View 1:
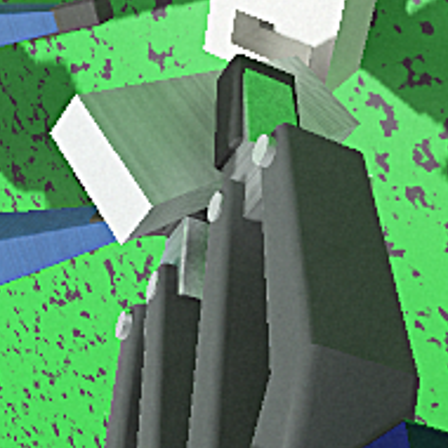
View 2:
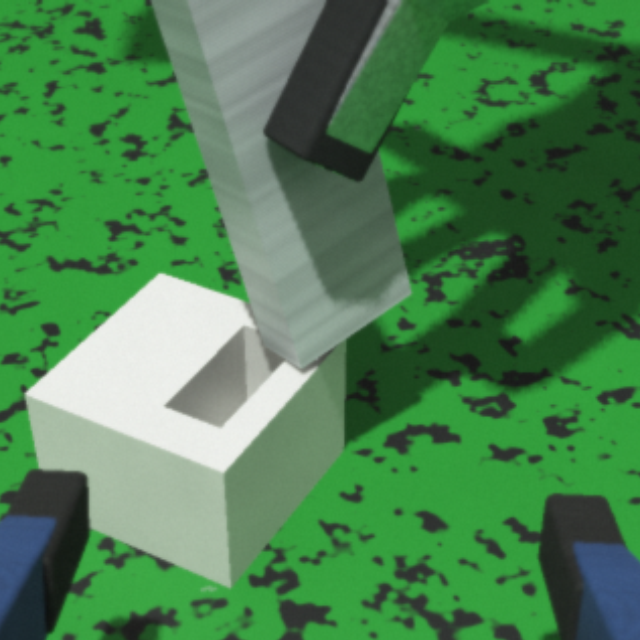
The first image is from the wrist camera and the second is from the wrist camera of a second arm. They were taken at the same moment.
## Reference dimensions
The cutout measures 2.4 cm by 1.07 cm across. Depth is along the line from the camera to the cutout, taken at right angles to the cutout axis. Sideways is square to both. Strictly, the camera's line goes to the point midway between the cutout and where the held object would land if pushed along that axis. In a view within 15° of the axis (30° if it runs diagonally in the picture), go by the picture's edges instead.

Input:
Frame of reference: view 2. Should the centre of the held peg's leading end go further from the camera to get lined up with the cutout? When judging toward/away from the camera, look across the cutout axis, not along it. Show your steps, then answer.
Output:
View 2: tip at (338, 319), cutout at (233, 374)
View 1: tip at (316, 101), cutout at (269, 41)
Let g be the gap along the axis, d the offset away from view 2's camera, and s the offset to the right in view 2
s ≈ 17.0 mm
In view 2 it looks 8.1 mm out along the axis: 0.78 g + 0.63 d - 0.03 s = 8.1
In view 1 it looks -1.9 mm out along the axis: 0.58 g - 0.78 d + 0.25 s = -1.9
Solving: g = 2.9 mm, d = 10.1 mm
Answer: no
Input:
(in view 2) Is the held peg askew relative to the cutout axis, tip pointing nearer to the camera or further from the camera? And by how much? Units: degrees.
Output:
1° nearer
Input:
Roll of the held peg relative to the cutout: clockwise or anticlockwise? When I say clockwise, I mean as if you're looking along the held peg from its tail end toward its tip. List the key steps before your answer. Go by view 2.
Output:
Across its tip, its midline runs from (282, 357) to (391, 283)
Matched to the cutout, that would run from (303, 364) to (371, 277)
So it's rolled about 22° clockwise
Answer: clockwise
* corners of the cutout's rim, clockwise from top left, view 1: (235, 8), (313, 39), (305, 76), (229, 43)
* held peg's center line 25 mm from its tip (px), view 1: (263, 117)
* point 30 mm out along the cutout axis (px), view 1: (206, 80)
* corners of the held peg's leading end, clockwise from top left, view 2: (264, 345), (372, 273), (411, 293), (301, 368)
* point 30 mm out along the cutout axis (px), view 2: (224, 211)
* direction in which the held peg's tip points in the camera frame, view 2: [0.24, 0.71, 0.66]
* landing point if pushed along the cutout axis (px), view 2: (338, 334)
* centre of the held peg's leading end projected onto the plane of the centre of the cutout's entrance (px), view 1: (321, 97)
